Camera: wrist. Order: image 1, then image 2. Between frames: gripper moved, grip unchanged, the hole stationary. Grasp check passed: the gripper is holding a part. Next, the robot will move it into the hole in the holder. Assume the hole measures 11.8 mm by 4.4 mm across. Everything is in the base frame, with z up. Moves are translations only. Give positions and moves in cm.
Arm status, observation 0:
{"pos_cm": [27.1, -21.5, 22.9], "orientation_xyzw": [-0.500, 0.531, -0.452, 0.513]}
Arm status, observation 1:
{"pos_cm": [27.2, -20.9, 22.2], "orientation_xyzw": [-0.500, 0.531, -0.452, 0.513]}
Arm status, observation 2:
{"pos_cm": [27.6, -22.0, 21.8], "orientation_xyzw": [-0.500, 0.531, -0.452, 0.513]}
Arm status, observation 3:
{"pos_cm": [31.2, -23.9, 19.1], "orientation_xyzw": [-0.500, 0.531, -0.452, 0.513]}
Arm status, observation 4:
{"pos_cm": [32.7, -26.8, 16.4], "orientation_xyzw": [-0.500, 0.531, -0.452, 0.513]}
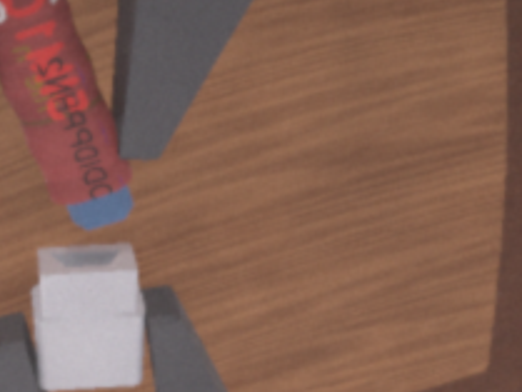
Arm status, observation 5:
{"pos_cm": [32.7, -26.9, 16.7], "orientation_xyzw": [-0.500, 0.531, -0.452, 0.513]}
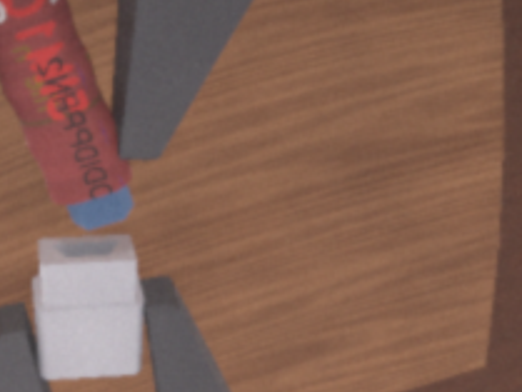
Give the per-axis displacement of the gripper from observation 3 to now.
[1.5, -3.0, -2.4]
